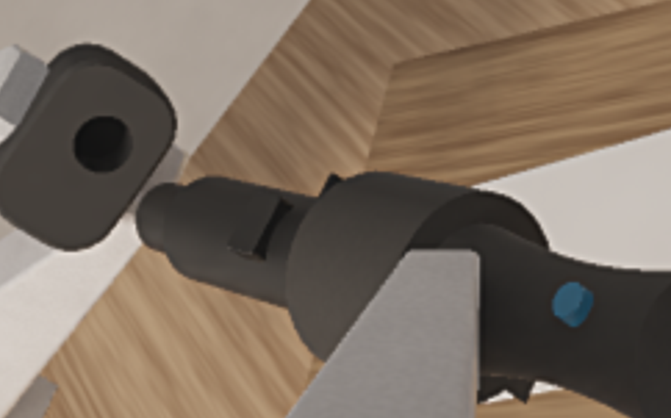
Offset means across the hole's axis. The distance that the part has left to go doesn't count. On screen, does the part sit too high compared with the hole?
Yes
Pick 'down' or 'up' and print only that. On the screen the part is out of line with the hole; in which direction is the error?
up
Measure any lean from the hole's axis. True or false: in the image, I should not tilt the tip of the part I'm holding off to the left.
True
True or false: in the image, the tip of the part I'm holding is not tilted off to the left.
False
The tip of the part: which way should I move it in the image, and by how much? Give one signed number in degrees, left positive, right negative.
-21°
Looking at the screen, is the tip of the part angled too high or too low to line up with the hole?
Too low
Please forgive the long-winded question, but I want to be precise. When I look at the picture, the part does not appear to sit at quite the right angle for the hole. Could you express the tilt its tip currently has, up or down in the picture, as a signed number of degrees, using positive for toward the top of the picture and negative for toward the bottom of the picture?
-4°
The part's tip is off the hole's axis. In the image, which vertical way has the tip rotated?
Down
